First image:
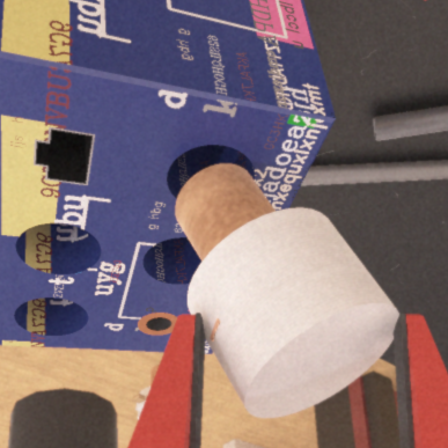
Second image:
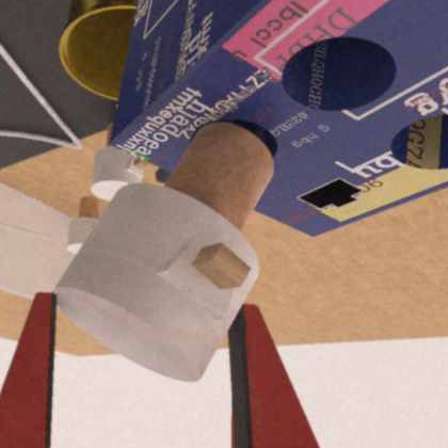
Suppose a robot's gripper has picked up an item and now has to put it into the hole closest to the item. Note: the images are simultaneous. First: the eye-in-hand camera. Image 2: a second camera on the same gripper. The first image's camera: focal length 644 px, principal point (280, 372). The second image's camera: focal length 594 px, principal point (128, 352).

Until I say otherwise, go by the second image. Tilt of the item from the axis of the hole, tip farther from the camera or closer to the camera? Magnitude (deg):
4° farther
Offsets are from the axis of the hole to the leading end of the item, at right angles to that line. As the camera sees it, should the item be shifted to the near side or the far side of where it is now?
the far side
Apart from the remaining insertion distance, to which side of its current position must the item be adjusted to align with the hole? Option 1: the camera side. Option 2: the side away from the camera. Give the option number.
2
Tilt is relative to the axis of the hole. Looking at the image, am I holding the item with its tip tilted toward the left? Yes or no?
No
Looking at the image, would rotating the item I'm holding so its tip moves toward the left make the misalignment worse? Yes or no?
No
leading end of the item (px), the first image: (213, 197)
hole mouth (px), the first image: (211, 179)
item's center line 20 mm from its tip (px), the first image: (260, 268)
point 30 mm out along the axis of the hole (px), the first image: (229, 304)
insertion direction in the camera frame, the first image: [-0.15, -0.88, 0.45]
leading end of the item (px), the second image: (235, 153)
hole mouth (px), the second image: (233, 145)
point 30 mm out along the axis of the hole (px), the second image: (212, 285)
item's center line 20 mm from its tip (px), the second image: (187, 234)
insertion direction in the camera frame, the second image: [0.17, -0.96, 0.21]
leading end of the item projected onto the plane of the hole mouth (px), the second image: (237, 140)
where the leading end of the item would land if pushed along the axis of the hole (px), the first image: (211, 186)
